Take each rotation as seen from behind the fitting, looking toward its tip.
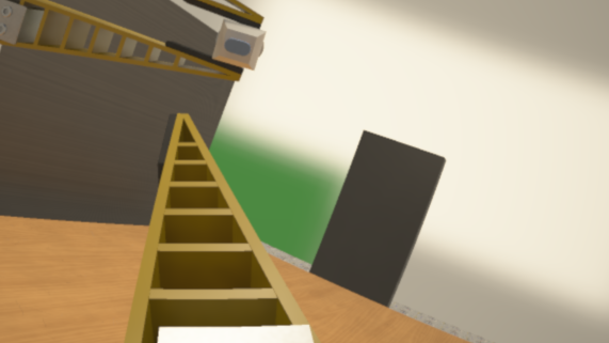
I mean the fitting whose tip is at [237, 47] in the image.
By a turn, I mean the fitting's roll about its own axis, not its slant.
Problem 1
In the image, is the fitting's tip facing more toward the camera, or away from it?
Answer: Toward

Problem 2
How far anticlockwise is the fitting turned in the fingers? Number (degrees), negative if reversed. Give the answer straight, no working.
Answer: -4
